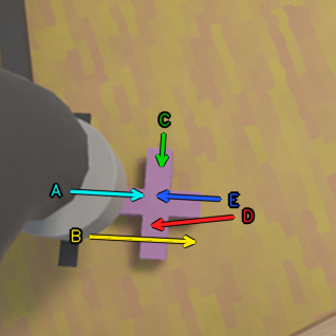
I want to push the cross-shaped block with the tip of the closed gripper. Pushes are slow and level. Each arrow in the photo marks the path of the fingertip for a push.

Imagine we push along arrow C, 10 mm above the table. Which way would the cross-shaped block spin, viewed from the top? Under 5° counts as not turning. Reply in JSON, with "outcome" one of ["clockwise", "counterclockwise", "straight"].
{"outcome": "straight"}

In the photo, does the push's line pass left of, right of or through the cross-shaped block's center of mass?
Through it

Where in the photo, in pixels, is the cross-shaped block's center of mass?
[157, 204]

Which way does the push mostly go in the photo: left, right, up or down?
down

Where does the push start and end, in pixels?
From [163, 134] to [161, 164]
